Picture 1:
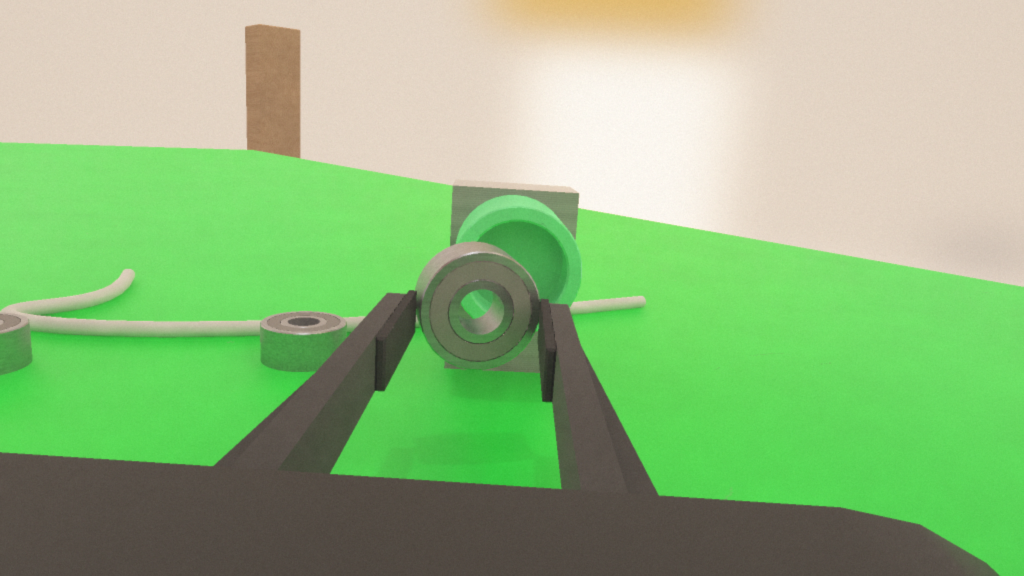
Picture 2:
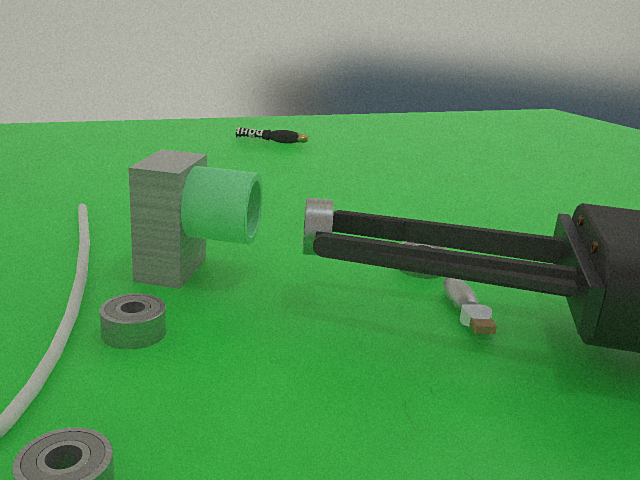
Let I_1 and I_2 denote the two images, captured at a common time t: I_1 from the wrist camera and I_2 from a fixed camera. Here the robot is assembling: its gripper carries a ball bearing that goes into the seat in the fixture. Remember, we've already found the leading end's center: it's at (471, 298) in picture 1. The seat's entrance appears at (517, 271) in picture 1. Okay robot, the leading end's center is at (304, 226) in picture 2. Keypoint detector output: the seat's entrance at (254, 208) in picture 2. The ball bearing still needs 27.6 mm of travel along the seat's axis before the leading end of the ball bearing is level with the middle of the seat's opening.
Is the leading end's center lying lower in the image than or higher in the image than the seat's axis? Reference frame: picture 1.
lower
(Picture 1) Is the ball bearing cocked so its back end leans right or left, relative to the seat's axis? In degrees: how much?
11° right
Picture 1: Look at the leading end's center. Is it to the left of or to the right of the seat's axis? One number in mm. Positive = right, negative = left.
-12.1
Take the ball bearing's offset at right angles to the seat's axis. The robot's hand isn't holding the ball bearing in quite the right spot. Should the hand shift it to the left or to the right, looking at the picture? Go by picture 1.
It should shift it to the right.
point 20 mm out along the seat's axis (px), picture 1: (521, 288)
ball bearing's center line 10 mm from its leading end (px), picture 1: (479, 309)
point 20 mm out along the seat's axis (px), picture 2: (294, 213)
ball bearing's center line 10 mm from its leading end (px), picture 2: (325, 227)
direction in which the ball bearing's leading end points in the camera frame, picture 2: [-1.00, -0.06, -0.05]
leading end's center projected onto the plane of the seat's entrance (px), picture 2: (248, 219)
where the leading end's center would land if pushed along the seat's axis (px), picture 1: (472, 274)
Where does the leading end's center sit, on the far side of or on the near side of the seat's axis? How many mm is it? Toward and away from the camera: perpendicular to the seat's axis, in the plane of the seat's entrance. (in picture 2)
10.8 mm to the near side
